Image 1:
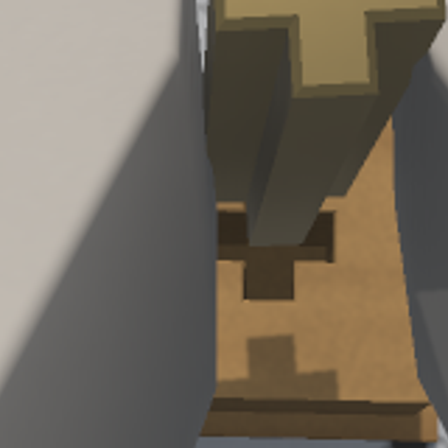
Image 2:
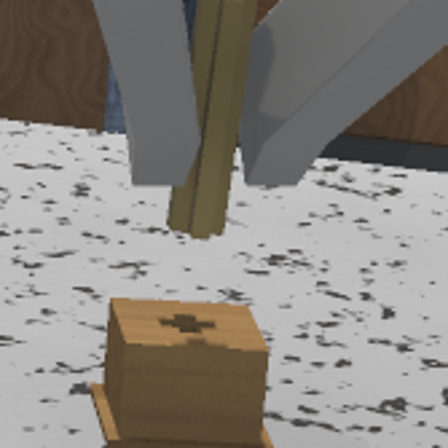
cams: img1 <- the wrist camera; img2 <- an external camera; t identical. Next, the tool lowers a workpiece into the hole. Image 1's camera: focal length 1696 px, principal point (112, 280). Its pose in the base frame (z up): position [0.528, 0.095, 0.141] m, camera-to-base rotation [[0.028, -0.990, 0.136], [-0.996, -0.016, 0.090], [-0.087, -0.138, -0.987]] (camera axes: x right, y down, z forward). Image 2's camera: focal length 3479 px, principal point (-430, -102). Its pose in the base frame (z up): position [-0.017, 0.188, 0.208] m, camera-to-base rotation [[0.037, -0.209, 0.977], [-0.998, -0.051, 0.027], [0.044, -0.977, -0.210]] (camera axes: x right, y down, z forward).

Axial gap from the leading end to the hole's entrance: 15.9 mm
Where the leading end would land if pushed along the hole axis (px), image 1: (270, 218)
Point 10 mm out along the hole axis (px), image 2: (192, 267)

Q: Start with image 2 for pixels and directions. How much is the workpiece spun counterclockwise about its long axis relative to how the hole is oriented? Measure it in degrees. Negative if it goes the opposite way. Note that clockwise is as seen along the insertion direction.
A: 4
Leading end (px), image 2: (194, 231)

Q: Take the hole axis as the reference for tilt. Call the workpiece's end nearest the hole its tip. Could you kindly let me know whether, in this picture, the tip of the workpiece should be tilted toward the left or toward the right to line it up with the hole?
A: The tip should be tilted toward the right.
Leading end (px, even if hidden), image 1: (271, 175)
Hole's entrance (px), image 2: (188, 323)

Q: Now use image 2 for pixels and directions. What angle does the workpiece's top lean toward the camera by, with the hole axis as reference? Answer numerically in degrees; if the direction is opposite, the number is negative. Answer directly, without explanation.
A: 0
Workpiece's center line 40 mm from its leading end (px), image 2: (226, 3)

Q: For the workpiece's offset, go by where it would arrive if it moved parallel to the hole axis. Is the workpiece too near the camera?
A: No

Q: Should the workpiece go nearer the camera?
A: Yes
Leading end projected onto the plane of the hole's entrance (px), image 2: (186, 321)
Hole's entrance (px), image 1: (269, 236)
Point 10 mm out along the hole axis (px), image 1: (270, 212)

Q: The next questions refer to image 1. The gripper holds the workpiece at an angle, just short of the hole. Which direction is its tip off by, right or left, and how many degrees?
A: Left, 3 degrees

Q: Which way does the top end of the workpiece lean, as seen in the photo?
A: Right
